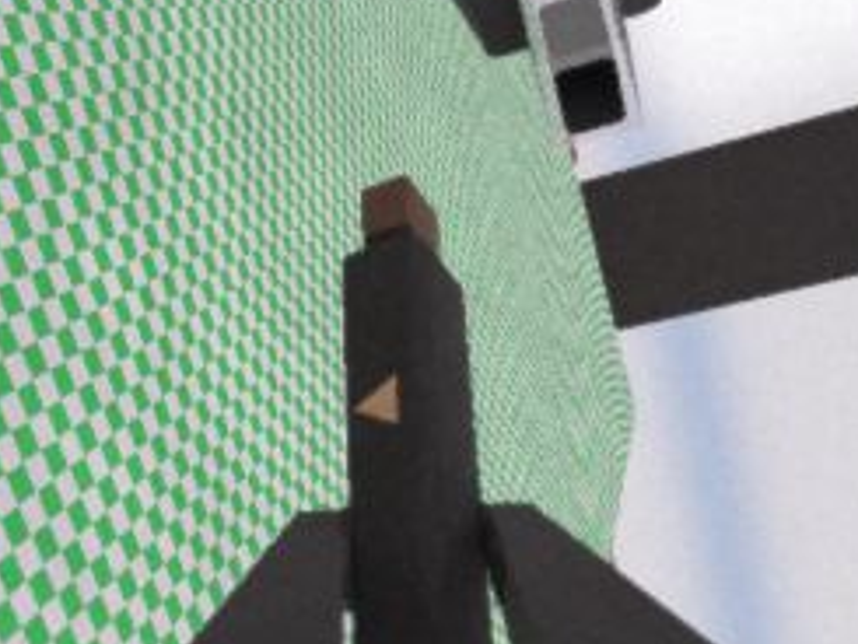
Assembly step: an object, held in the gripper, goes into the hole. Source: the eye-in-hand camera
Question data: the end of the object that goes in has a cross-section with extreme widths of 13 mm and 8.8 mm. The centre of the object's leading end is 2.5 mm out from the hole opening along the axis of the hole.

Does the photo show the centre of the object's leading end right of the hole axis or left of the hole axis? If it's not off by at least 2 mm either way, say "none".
left

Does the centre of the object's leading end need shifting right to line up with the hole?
yes

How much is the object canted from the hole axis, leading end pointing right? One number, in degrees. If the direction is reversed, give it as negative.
3

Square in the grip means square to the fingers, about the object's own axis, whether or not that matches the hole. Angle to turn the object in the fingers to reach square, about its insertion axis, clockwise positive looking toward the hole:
+27°

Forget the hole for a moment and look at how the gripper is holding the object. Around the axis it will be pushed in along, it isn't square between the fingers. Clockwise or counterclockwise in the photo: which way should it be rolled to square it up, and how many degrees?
clockwise, 27 degrees

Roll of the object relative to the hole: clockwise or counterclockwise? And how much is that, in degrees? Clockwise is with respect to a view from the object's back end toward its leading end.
9° counterclockwise

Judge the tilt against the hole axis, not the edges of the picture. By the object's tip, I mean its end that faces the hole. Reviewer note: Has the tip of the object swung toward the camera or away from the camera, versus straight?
The tip has swung 5° toward the camera.

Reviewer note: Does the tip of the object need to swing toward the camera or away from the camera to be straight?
The tip needs to swing 5° away from the camera.

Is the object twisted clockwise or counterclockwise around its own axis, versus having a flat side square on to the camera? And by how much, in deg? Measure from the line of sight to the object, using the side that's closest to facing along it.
23° counterclockwise

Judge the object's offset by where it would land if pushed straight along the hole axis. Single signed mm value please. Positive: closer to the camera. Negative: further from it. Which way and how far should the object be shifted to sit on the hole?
11

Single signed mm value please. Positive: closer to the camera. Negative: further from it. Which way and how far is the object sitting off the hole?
-11
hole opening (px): [590, 97]
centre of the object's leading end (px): [399, 202]
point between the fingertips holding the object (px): [413, 521]
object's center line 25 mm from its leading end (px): [406, 333]
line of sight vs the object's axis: 52°
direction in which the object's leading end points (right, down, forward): [-0.05, -0.90, 0.44]
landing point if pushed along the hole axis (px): [398, 191]
